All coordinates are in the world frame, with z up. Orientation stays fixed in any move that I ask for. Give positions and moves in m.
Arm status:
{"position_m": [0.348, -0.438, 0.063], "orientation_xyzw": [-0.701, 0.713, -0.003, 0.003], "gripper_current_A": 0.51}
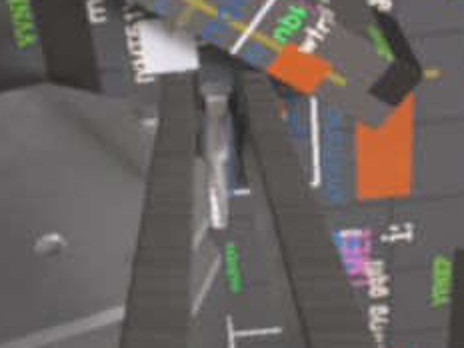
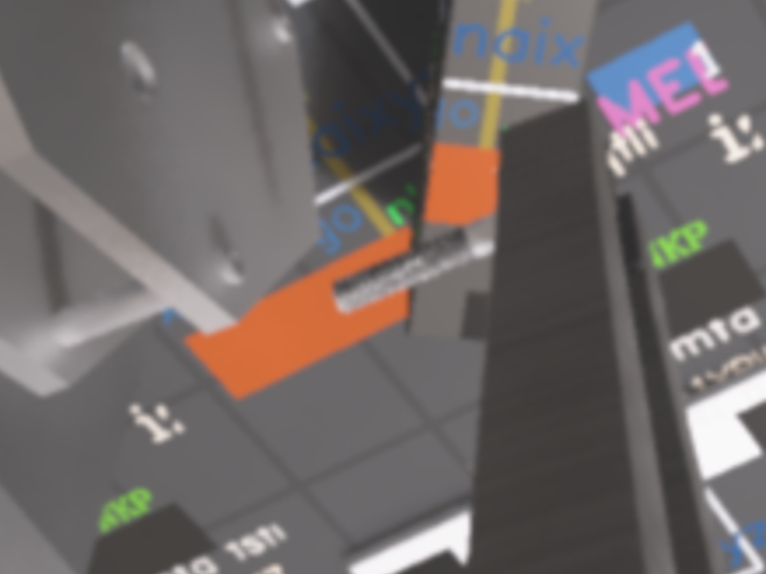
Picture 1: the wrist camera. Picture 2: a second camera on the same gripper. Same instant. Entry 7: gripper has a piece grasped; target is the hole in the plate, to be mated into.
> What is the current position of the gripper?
[0.348, -0.438, 0.063]
